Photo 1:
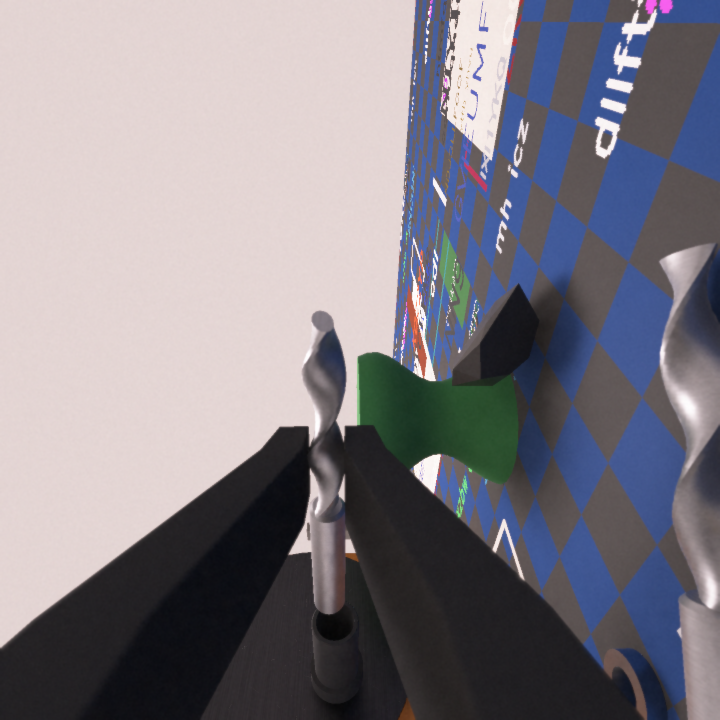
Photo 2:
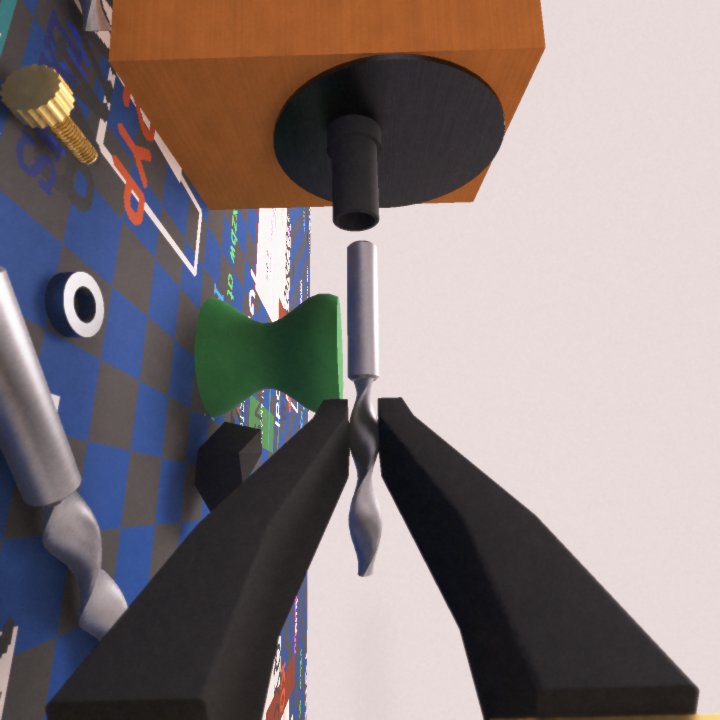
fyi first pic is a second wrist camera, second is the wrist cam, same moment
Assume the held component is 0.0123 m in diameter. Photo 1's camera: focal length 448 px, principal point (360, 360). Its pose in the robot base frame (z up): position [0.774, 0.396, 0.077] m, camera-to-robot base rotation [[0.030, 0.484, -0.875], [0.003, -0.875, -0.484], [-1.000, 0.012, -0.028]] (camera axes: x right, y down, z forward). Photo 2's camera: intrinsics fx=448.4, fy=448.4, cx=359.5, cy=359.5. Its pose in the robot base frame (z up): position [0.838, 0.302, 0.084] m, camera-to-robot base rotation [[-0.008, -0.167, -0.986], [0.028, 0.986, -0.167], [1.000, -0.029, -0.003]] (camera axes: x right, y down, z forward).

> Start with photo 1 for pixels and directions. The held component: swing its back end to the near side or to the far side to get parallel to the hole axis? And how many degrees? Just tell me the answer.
3 deg to the far side
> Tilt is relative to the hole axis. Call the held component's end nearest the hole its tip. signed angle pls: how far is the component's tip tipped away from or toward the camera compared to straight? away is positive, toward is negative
+3°
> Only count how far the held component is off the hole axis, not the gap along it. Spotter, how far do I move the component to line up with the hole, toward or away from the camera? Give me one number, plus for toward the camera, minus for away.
+2.7 mm
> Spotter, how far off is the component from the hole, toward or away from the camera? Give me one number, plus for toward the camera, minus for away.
-2.7 mm
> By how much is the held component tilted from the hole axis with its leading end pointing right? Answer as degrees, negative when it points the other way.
-1
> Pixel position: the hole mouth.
(335, 621)
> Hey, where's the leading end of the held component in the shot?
(329, 600)
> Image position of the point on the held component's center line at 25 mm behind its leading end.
(328, 562)
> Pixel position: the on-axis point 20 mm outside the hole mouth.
(333, 590)
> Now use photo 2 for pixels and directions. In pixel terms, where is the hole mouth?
(356, 221)
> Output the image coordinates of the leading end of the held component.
(361, 246)
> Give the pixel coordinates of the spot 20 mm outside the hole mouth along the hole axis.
(357, 267)
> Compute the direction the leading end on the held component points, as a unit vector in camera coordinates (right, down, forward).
[-0.01, -0.98, 0.22]
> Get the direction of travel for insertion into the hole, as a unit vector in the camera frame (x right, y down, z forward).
[-0.03, -0.99, 0.17]
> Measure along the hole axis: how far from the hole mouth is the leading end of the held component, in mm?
9.6 mm
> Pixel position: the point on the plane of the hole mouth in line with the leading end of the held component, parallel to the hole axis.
(361, 224)
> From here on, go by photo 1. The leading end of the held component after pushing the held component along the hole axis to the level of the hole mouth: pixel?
(330, 614)
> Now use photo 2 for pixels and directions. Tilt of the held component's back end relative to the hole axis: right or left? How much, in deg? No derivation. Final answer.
1 deg left
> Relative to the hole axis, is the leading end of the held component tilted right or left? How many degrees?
1 deg right
